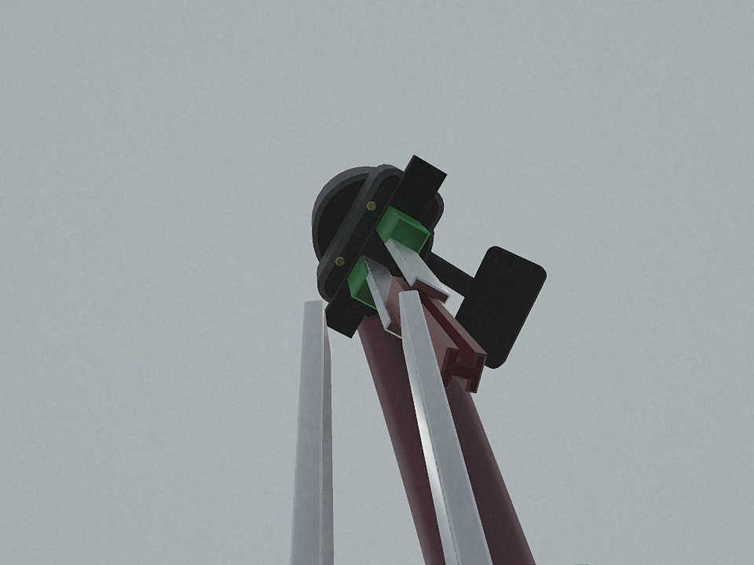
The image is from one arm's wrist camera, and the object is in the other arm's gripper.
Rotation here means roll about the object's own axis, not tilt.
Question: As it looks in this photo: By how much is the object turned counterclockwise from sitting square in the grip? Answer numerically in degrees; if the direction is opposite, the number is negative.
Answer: 17

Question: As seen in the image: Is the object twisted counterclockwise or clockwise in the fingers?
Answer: counterclockwise

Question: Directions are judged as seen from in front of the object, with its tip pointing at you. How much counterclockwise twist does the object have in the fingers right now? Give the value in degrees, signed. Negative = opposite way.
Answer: 17
